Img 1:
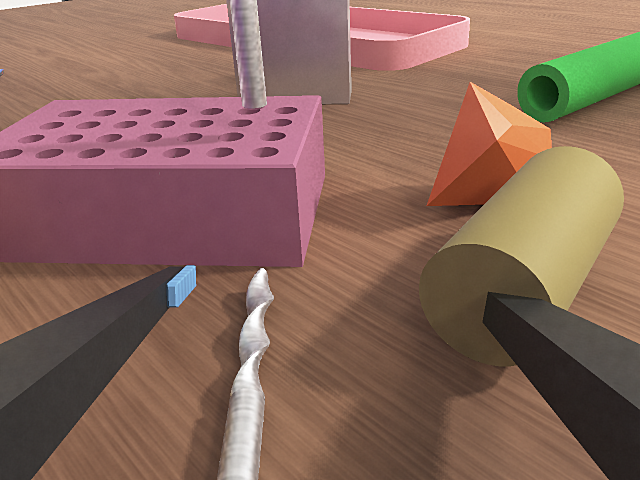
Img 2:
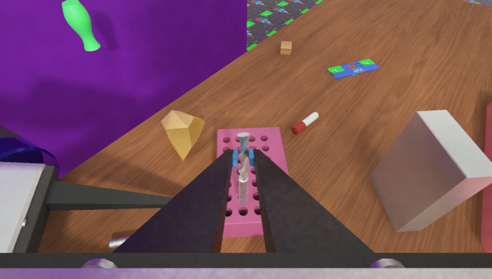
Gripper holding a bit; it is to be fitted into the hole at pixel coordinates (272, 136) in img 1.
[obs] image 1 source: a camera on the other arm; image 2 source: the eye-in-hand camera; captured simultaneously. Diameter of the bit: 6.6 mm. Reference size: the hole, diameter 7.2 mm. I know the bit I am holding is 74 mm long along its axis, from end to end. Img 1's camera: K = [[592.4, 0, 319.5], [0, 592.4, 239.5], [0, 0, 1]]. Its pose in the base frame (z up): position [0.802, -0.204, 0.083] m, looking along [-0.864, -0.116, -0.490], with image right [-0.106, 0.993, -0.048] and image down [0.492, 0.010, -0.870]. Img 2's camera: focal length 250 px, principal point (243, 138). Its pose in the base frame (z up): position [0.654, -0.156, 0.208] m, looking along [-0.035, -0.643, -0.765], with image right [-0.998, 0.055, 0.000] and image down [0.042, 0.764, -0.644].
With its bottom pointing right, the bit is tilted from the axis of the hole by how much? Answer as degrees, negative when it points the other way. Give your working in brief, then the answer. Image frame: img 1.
Bottom at (254, 107)
20 mm back along its center line: (246, 28)
If it were straight, that would be at (246, 28)
The difference has a component of 0.4 px left
At about 4.01 px/mm, that's 0.4 / 4.01 = 0.1 mm
Its tail end leans asin(0.1 / 20) = 0° that way
So: 0
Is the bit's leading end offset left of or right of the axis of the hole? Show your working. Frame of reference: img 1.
Bottom at (254, 107), hole at (272, 136)
Gap along the axis ≈ 8.2 mm
Pushed straight in, it lands at (257, 136)
Its miss has a component of 14.8 px left
Scale that way ≈ 3.67 px/mm
Offset = 14.8 / 3.67 = 4.0 mm
So: Left
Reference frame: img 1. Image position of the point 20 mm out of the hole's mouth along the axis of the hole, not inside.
(265, 61)
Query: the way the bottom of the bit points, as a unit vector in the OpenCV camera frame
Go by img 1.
[0.05, 0.87, 0.49]
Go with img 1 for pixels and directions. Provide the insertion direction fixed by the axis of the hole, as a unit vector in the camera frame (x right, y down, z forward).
[0.05, 0.87, 0.49]
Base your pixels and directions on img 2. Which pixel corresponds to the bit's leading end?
(243, 201)
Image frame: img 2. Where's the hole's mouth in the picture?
(243, 211)
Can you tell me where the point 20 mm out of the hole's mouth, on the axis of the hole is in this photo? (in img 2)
(243, 199)
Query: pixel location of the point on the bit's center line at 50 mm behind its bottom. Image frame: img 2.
(243, 162)
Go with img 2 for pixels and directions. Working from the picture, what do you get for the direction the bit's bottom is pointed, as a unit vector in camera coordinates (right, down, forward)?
[0.00, 0.65, 0.76]
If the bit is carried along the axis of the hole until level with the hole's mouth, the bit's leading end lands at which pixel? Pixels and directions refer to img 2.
(243, 206)
